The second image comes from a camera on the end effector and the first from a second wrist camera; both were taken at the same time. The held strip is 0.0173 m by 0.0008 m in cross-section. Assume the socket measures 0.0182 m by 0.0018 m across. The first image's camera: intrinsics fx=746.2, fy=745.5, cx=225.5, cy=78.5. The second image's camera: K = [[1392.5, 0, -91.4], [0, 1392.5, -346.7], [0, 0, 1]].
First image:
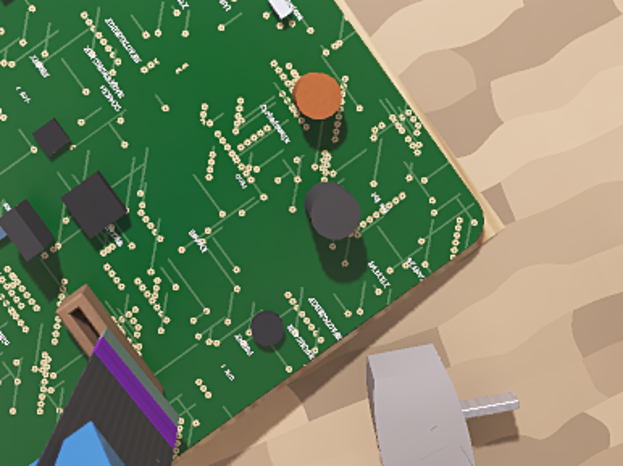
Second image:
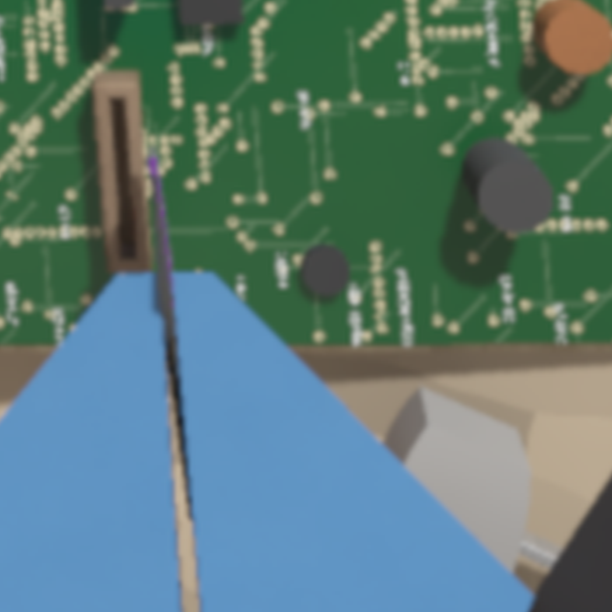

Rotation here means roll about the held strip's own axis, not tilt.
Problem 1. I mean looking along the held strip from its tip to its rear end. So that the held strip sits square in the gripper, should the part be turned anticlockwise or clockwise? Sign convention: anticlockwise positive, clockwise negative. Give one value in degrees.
+3
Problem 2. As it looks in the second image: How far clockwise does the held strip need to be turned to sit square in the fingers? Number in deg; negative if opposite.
+3
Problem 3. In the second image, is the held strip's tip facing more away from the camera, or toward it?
Away
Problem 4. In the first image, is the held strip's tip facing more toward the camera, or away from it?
Away
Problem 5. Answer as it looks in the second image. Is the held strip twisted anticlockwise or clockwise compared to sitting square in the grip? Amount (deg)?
Anticlockwise, 3°
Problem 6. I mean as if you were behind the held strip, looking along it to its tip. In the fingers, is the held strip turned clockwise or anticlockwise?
Anticlockwise
